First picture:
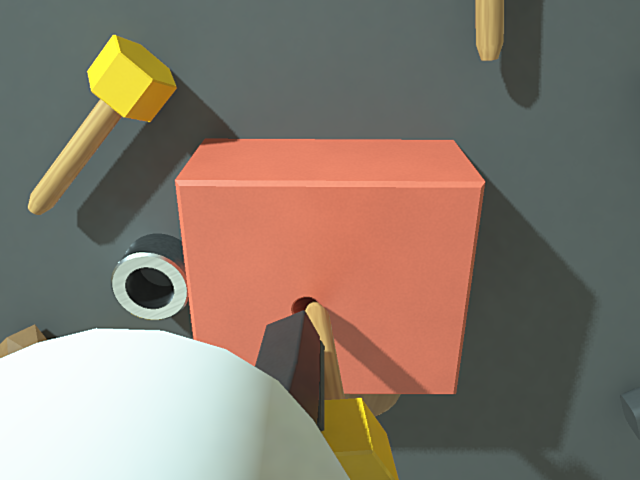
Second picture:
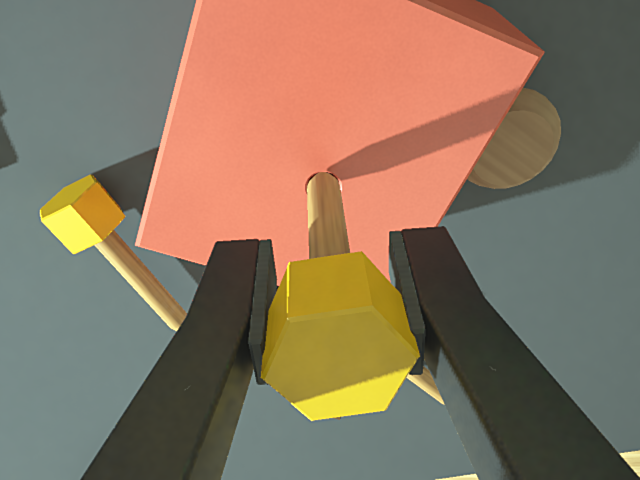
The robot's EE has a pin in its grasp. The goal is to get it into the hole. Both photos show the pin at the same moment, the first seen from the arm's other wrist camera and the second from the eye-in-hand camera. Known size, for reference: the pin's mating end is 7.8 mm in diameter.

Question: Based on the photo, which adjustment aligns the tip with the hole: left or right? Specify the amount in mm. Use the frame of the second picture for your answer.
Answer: 0.0 mm
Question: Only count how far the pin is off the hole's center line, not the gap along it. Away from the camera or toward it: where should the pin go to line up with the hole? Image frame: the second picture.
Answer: Away from it
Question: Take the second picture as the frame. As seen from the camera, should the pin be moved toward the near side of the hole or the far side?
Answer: far
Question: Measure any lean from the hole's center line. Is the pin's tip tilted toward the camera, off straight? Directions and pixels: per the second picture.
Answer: No.
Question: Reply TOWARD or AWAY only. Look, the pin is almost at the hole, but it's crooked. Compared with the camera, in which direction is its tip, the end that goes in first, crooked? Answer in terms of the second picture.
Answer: AWAY
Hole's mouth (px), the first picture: (306, 309)
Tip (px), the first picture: (314, 309)
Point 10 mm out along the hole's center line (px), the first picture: (305, 329)
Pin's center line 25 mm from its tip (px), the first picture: (322, 362)
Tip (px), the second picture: (323, 181)
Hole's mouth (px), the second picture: (323, 187)
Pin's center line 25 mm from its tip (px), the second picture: (327, 231)
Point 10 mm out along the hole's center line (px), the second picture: (324, 209)
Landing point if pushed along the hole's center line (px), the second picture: (322, 177)
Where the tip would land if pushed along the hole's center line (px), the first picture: (314, 306)
